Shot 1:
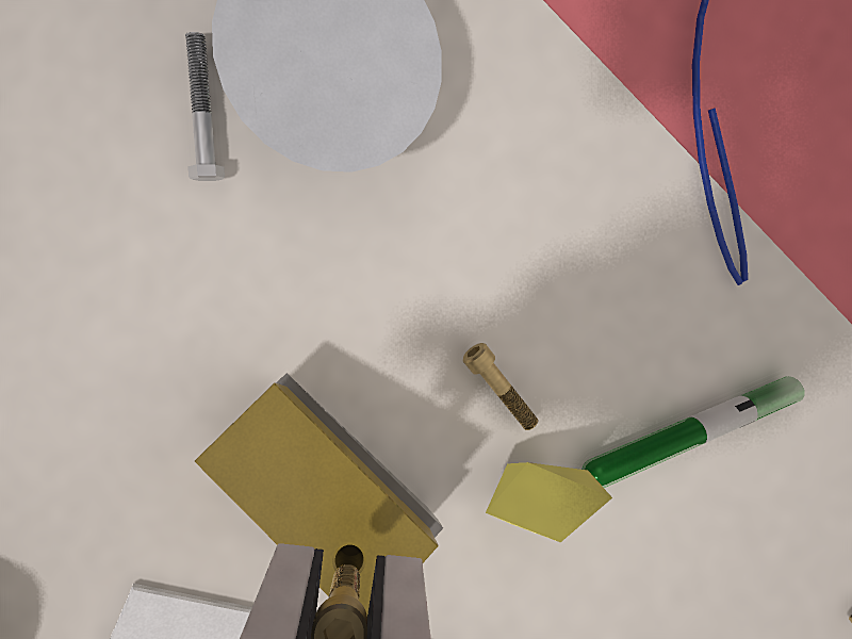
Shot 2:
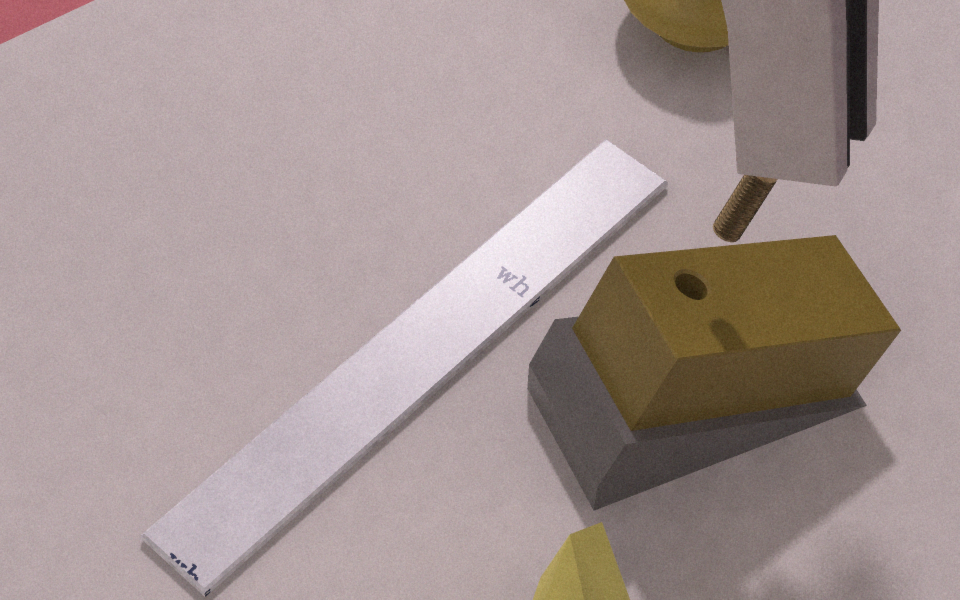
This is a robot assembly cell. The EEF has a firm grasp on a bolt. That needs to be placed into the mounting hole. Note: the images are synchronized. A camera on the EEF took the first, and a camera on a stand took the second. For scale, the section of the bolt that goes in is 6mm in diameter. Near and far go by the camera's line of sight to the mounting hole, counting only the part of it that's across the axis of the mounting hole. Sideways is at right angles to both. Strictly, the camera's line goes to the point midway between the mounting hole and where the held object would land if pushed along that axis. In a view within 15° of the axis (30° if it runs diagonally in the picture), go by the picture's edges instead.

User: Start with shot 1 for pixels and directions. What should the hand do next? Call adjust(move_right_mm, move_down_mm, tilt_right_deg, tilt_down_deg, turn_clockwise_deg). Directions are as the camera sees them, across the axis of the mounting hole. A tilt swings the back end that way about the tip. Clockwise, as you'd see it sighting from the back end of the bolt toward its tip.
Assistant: adjust(0.0, 0.0, 0, 0, 0)
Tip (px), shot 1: [346, 577]
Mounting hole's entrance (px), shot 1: [349, 560]
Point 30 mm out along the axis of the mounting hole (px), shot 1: [344, 598]
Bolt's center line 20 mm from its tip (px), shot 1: [342, 607]
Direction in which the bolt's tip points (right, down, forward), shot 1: [-0.10, 0.16, 0.98]
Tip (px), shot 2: [725, 232]
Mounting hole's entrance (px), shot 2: [692, 284]
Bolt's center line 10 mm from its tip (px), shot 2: [748, 196]
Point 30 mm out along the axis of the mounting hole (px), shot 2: [759, 179]
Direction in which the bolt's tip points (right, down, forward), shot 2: [-0.35, 0.66, 0.67]
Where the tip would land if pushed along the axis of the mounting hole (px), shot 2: [692, 284]
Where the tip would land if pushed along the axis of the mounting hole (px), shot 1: [349, 560]
